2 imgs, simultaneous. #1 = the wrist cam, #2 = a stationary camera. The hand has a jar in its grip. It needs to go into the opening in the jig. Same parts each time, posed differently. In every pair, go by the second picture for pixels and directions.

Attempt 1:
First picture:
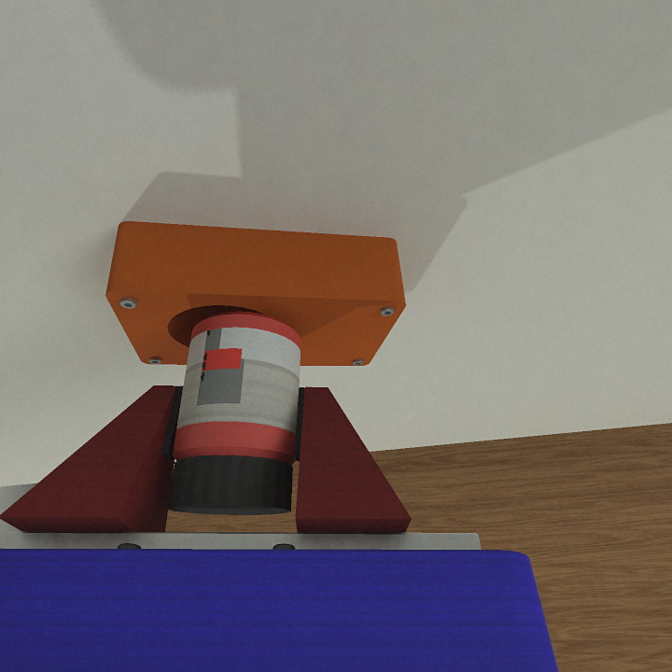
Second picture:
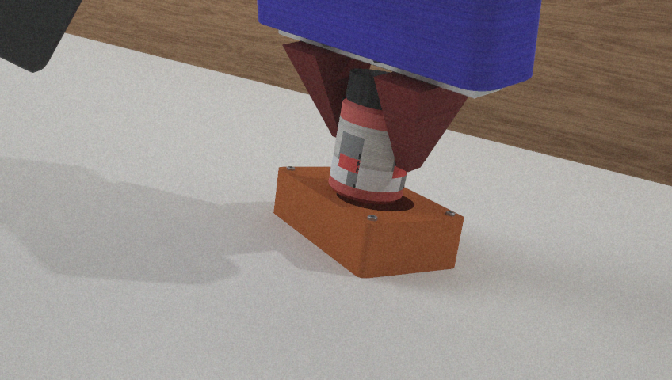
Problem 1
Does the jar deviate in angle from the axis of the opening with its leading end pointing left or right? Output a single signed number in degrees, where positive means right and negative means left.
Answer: -2
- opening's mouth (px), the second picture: x=375, y=198

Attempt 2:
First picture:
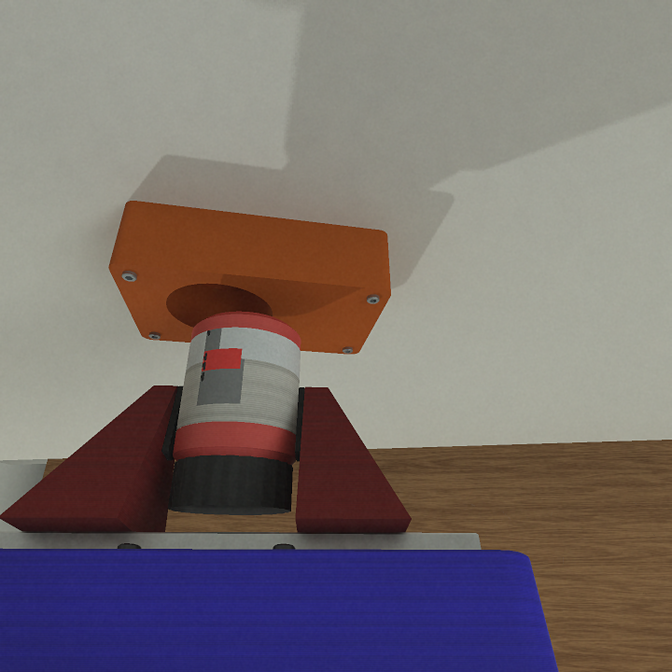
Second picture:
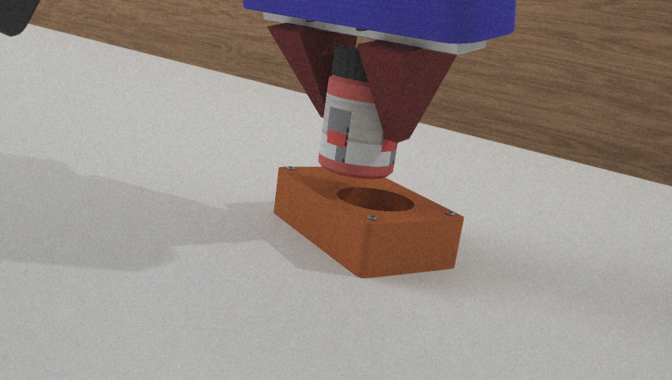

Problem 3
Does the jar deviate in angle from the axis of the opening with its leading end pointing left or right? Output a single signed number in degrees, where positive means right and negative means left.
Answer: 0
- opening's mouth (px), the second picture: x=375, y=198

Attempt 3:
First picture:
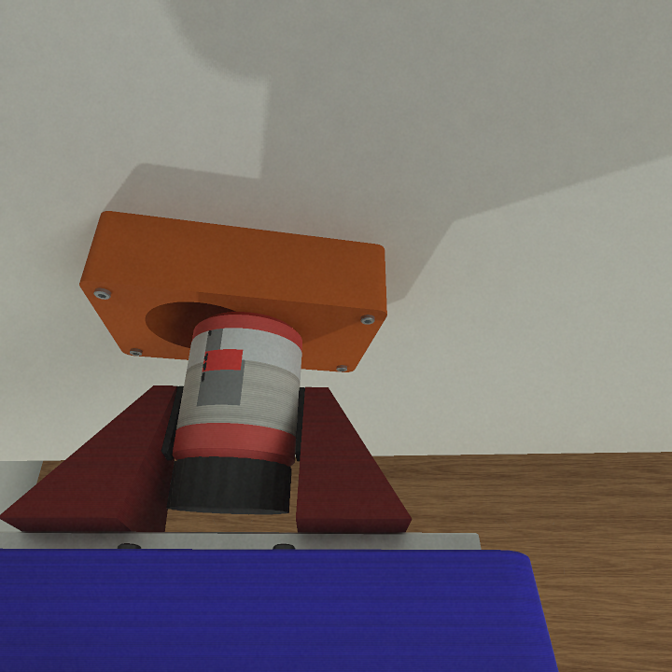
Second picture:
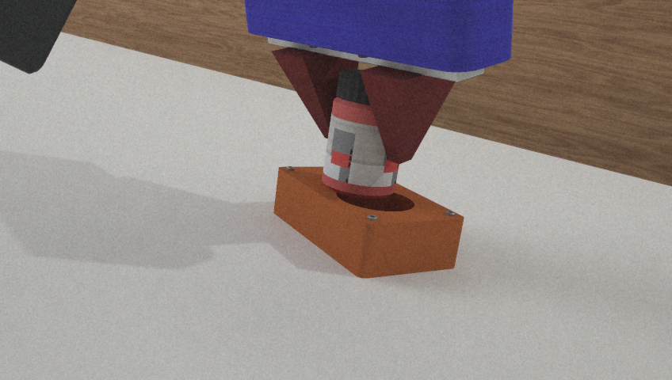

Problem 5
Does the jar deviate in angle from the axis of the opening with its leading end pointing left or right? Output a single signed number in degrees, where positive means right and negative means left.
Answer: -1
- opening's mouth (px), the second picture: x=375, y=198

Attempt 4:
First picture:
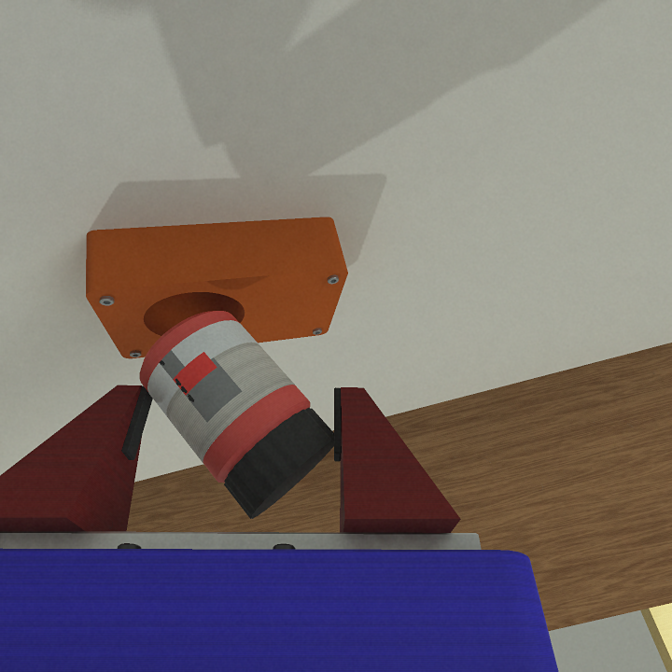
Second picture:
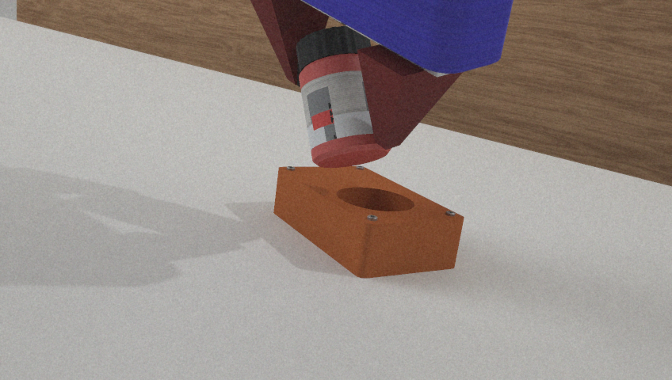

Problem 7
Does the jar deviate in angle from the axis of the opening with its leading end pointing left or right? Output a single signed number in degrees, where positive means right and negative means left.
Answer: +18
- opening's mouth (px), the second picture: x=375, y=198

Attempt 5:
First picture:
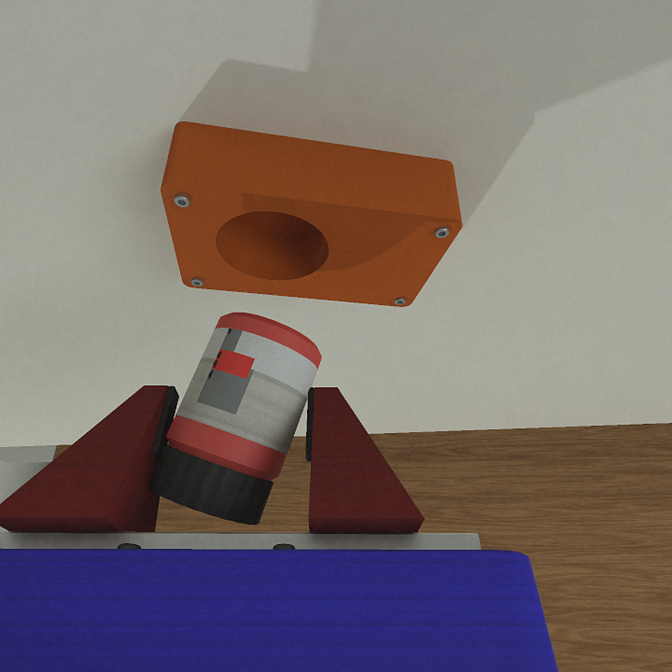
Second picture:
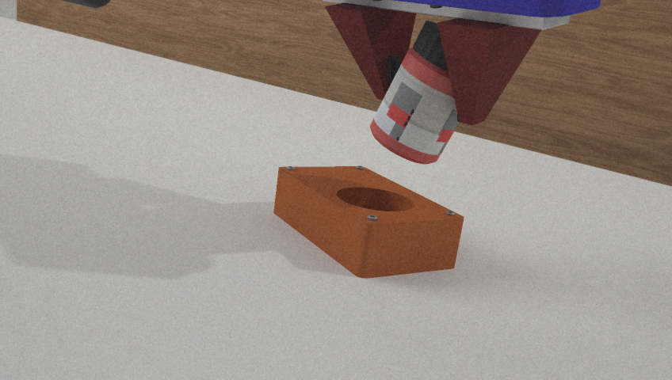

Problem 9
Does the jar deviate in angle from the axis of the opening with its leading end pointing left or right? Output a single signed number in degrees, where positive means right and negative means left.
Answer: -18
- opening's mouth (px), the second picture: x=375, y=198

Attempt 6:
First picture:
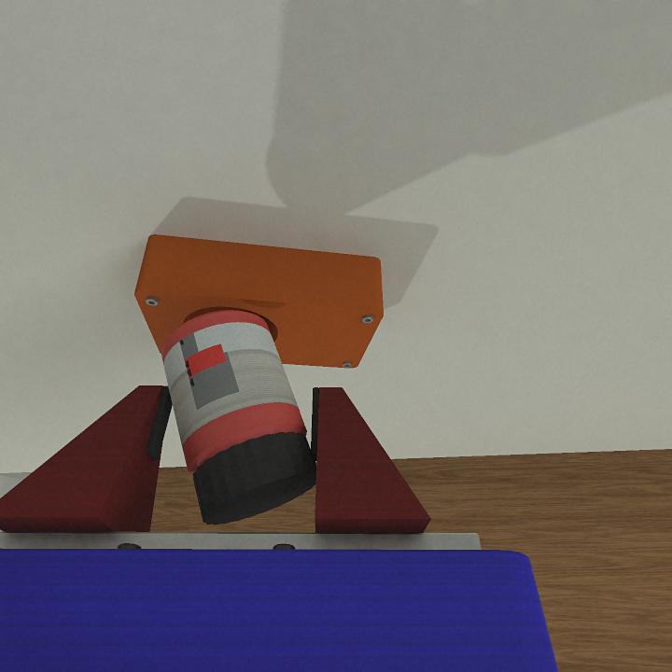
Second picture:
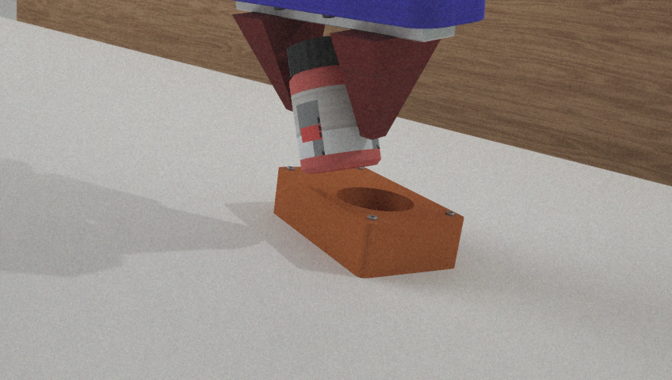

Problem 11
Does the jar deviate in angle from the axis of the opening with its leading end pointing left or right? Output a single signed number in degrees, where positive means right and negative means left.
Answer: +16
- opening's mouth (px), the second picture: x=375, y=198
